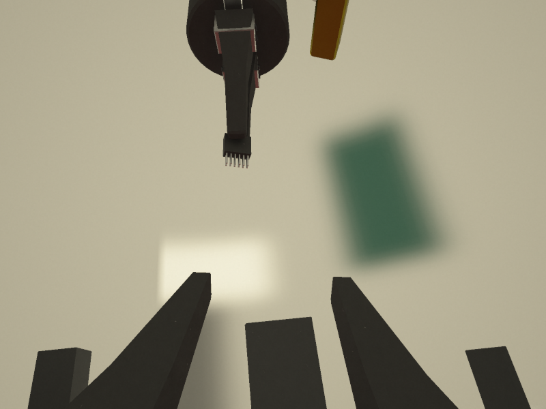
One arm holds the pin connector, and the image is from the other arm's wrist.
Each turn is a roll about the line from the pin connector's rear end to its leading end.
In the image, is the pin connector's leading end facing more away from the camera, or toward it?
toward
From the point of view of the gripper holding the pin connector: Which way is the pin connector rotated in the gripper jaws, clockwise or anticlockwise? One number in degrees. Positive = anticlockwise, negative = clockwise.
18
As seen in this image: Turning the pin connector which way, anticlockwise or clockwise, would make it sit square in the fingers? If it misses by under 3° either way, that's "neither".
anticlockwise
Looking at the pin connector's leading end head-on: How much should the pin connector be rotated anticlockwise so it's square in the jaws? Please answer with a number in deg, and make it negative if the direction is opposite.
18
